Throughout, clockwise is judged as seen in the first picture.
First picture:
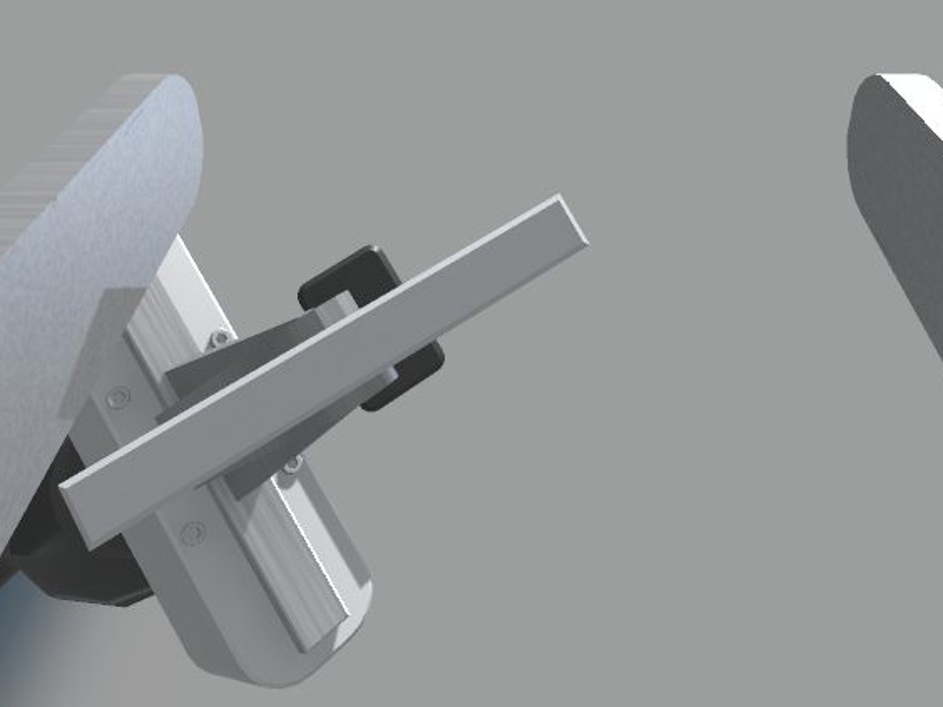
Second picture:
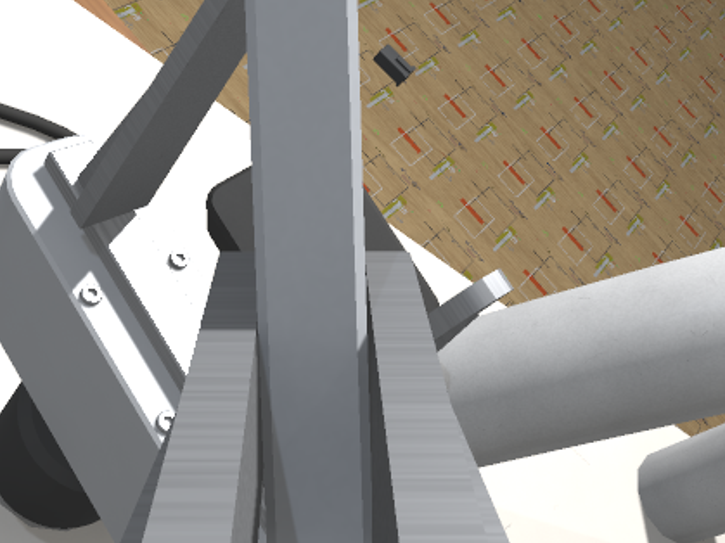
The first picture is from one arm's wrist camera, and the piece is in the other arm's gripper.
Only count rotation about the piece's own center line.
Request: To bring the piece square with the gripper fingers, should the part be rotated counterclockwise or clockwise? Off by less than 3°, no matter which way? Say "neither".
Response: neither
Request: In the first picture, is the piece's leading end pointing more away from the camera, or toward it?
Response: toward
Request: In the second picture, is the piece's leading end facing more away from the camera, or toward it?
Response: away
